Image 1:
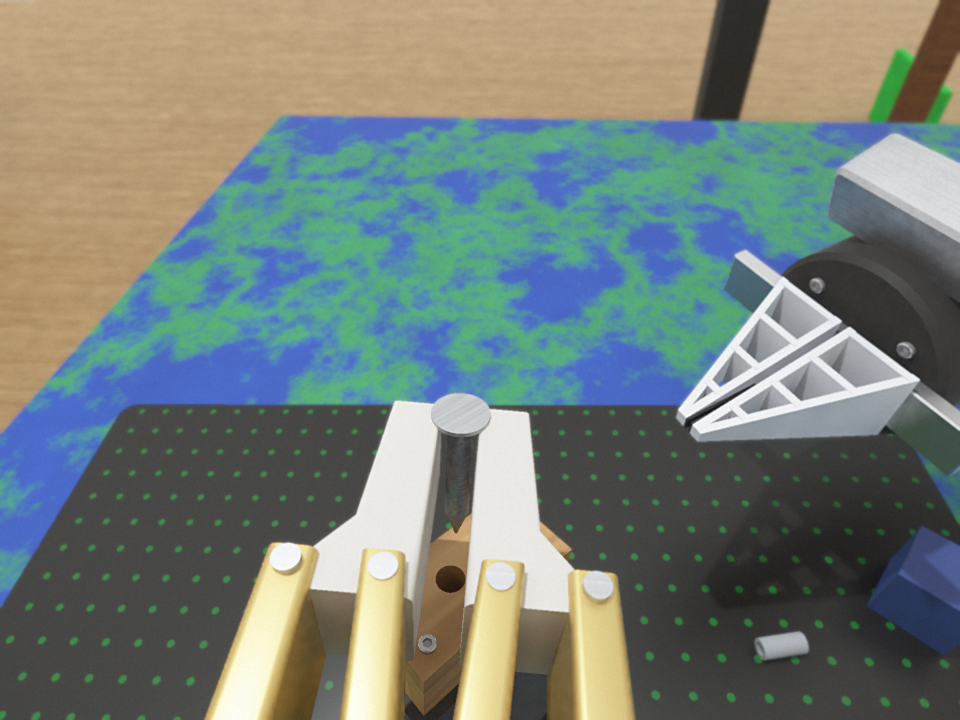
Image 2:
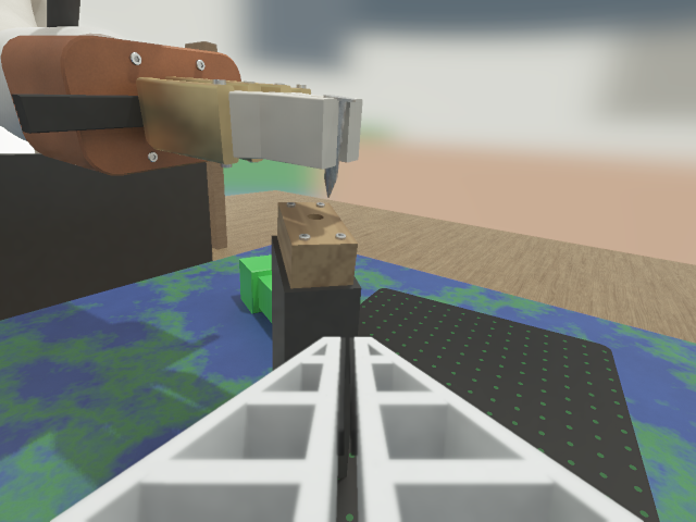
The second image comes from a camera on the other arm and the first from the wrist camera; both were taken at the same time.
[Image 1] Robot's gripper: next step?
Tilt the gripped pin's tail end 2° toward the viewer, pivoting on its tip. Move the gripped pin 0.8 mm to the left and 6.2 mm toward the viewer. Then slide it straight in.
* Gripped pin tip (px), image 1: (456, 531)
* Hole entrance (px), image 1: (450, 578)
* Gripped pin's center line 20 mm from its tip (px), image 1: (458, 475)
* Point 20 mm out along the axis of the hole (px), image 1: (452, 530)
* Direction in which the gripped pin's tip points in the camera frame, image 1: [-0.05, 0.80, 0.60]
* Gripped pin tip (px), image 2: (328, 197)
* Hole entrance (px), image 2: (315, 216)
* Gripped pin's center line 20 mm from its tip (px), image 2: (333, 148)
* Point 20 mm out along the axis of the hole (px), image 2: (318, 171)
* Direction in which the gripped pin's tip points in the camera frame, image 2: [-0.13, 0.88, 0.45]
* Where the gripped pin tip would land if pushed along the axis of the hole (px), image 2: (326, 220)
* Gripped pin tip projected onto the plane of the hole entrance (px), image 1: (454, 556)
